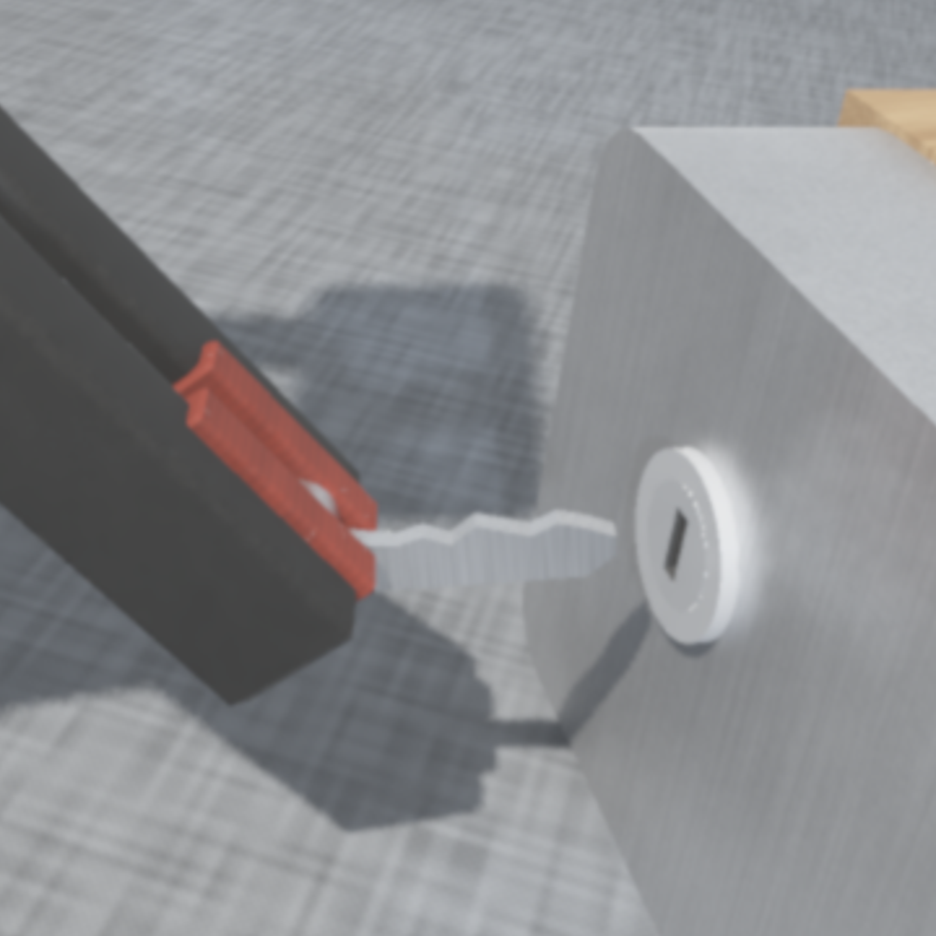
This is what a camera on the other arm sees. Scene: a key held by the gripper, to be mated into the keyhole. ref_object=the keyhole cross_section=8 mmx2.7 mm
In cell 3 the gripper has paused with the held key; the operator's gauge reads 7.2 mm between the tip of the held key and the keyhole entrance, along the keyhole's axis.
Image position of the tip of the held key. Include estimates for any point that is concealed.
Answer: (615,538)
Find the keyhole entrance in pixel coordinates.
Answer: (675,545)
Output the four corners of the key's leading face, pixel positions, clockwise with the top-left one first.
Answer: (613,522), (616,536), (616,553), (613,540)
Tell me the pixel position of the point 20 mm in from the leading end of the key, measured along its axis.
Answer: (417,552)
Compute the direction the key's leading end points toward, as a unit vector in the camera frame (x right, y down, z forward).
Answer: [0.99, -0.09, -0.07]
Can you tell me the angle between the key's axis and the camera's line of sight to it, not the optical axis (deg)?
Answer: 85°
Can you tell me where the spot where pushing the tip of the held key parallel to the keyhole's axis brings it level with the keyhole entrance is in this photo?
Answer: (680,533)
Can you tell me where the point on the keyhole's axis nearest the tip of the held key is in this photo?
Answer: (610,549)
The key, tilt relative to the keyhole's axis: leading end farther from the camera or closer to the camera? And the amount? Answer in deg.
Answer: closer, 18°
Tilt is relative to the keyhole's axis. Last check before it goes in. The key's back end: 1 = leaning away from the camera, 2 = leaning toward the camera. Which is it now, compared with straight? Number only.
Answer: 1
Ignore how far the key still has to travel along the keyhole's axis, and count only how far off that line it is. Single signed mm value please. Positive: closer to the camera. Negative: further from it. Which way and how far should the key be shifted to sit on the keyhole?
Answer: -1.5
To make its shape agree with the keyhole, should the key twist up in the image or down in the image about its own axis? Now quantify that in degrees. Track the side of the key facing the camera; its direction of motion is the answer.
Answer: 0°
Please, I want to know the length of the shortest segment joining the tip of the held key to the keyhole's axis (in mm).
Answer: 1.8 mm
